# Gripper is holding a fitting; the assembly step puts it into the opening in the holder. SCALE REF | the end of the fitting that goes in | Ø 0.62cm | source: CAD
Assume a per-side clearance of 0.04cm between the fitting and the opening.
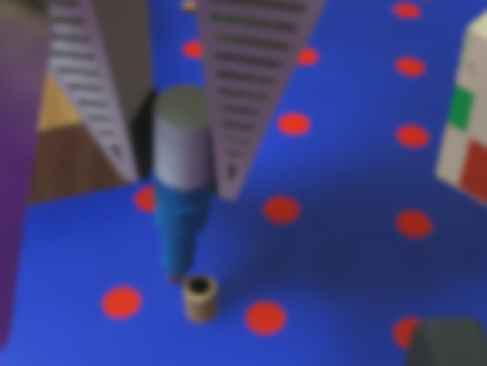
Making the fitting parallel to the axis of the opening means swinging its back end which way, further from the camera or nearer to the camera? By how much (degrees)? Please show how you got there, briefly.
If it were straight, the fitting would be seen about 38° from end-on
It's seen about 34° from end-on
Its back end leans 38 - 34 = 4° nearer to the camera, so its tip points further from the camera
Answer: Further, 4 degrees

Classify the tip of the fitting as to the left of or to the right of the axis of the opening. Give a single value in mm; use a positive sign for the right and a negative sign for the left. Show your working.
Tip at (177, 278), opening at (199, 286)
Gap along the axis ≈ 1.1 mm
Pushed straight in, it lands at (177, 281)
Its miss has a component of 21.4 px to the left
Scale that way ≈ 3.43 px/mm
Offset = 21.4 / 3.43 = 6.2 mm
Answer: -6.2

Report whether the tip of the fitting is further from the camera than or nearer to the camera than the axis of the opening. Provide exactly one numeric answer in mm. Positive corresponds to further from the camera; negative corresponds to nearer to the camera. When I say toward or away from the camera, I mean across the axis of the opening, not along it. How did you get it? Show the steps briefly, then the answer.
Tip at (177, 278), opening at (199, 286)
Gap along the axis ≈ 1.1 mm
Pushed straight in, it lands at (177, 281)
Its miss has a component of 7.7 px further from the camera
Scale that way ≈ 2.71 px/mm
Offset = 7.7 / 2.71 = 2.8 mm
Answer: 2.8

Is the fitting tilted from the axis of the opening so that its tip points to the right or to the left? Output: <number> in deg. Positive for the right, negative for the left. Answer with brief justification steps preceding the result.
Tip at (177, 278)
50 mm back along its center line: (184, 162)
If it were straight, that would be at (159, 152)
The difference has a component of 23.7 px to the right
At about 4.17 px/mm, that's 23.7 / 4.17 = 5.7 mm
Its back end leans asin(5.7 / 50) = 7° that way, so its tip points to the left
Answer: -7
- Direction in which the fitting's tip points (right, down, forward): [-0.06, 0.50, 0.87]
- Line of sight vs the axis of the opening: 38 degrees
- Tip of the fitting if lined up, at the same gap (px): (199, 284)
